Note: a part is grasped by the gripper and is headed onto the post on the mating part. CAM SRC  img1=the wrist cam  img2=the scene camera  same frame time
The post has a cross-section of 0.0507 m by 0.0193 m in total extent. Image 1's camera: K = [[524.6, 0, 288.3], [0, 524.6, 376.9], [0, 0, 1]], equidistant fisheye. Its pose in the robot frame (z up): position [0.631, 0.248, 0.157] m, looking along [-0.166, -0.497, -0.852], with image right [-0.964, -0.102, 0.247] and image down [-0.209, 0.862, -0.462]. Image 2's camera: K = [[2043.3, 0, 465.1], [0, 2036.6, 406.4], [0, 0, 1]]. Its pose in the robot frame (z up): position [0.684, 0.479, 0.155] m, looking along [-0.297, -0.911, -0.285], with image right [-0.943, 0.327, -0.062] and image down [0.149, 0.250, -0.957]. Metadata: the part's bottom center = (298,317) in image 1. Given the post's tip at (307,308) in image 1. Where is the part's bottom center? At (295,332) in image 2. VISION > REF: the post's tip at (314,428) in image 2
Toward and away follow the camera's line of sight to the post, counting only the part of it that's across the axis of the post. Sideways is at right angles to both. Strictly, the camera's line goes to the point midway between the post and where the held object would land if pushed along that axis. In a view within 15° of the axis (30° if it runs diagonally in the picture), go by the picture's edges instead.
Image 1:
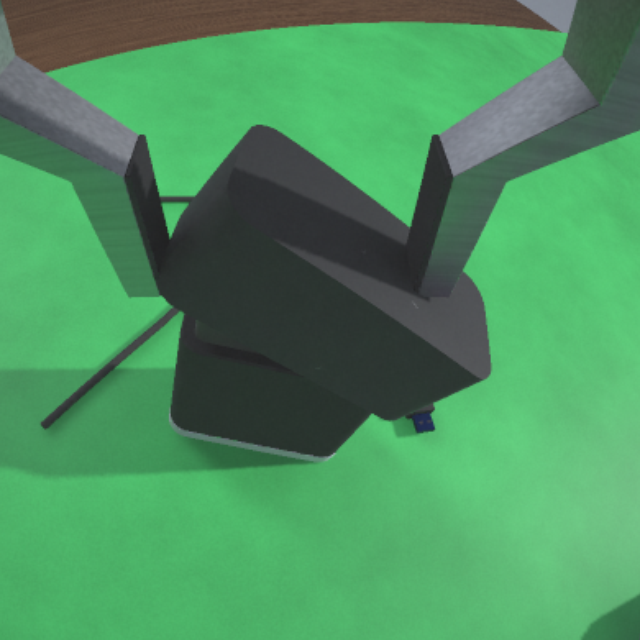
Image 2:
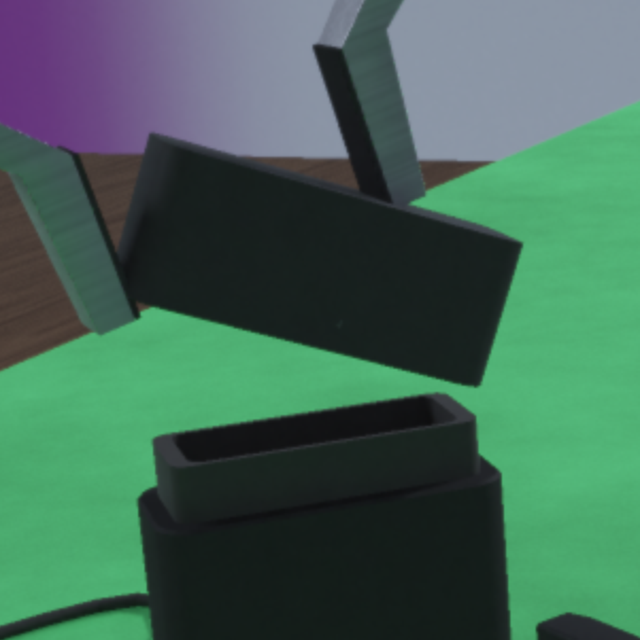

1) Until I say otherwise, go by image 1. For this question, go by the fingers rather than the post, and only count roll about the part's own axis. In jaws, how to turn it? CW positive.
-9.8°
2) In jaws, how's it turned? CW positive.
+9.8°
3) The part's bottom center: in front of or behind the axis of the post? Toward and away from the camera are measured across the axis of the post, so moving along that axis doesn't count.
In front
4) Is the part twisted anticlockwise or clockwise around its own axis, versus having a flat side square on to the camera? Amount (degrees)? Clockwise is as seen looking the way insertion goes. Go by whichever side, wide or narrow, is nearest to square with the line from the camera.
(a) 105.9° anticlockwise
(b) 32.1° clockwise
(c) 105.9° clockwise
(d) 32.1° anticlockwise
d
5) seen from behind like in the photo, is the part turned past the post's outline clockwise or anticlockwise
clockwise
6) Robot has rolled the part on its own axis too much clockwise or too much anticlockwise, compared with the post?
clockwise
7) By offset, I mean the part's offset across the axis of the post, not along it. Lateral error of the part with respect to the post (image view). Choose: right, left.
Left
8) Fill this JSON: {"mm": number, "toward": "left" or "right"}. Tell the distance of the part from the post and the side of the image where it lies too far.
{"mm": 1, "toward": "left"}
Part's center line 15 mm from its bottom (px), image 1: (352,277)
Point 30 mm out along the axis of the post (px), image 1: (348,223)
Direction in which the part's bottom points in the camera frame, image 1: [-0.59, 0.37, 0.72]
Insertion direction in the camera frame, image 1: [-0.25, 0.46, 0.85]
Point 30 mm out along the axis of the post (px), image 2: (298,247)
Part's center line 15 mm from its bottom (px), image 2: (323,237)
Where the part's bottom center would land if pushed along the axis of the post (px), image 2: (307,466)
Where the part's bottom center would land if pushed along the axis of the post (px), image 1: (273,370)
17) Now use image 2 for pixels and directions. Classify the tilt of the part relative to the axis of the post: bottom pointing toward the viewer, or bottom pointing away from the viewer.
Toward
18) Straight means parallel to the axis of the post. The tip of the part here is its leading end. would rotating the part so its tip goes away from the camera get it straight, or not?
yes
